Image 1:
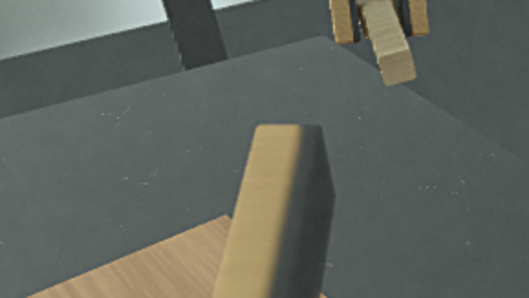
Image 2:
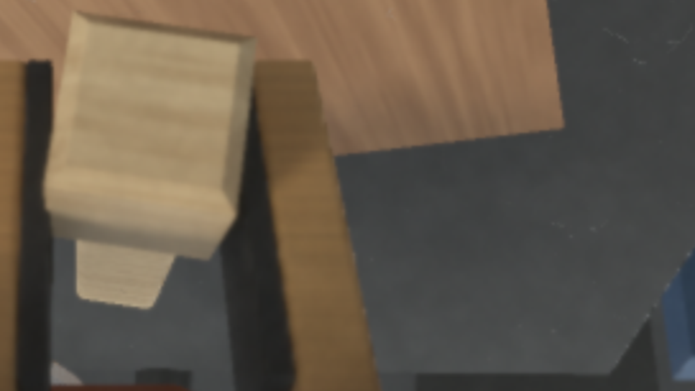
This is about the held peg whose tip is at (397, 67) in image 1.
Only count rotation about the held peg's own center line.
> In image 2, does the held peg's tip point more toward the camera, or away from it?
away

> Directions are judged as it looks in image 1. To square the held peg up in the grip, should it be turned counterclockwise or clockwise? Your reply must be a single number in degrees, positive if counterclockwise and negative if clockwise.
-9

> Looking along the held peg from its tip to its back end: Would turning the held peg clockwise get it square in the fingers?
yes
